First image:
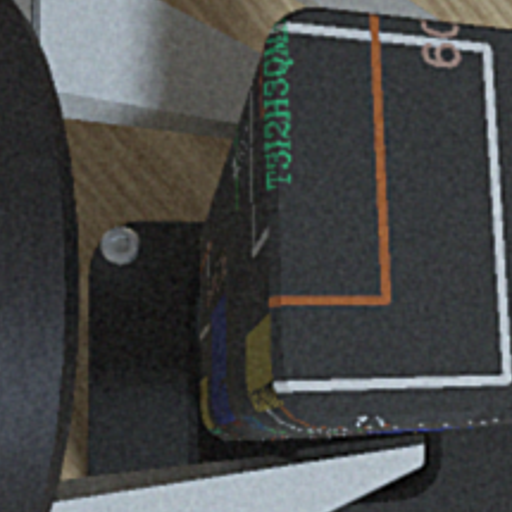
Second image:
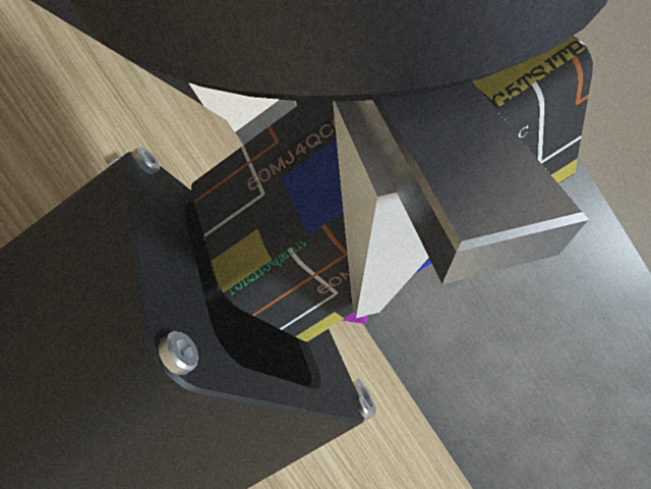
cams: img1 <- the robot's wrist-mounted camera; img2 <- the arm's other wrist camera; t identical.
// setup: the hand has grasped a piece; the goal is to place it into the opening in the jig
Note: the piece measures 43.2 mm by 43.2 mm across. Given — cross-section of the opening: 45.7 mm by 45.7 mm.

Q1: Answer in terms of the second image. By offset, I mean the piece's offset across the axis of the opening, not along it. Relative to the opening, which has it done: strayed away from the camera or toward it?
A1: away

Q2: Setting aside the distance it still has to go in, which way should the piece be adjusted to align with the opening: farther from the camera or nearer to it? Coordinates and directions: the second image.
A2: Nearer

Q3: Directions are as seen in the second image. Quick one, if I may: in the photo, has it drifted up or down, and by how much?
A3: Up, 8.5 mm

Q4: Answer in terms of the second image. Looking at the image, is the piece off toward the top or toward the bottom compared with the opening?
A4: It's off toward the top of the image.
